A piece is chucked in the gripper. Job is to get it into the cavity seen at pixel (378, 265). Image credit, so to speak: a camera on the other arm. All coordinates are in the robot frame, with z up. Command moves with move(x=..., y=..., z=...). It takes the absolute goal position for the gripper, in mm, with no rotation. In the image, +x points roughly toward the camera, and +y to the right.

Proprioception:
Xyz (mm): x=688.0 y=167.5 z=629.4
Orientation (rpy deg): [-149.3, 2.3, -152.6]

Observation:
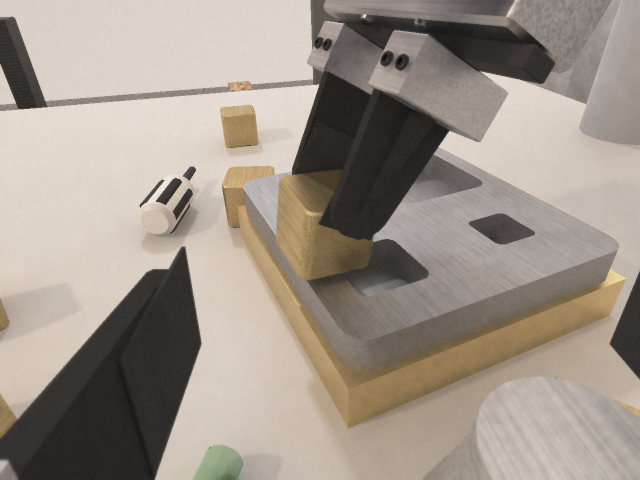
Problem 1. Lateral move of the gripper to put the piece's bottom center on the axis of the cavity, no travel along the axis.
move(x=690.7, y=190.9, z=629.4)
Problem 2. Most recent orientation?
[-149.3, 2.3, -152.6]
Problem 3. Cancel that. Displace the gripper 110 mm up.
move(x=688.0, y=167.5, z=739.4)
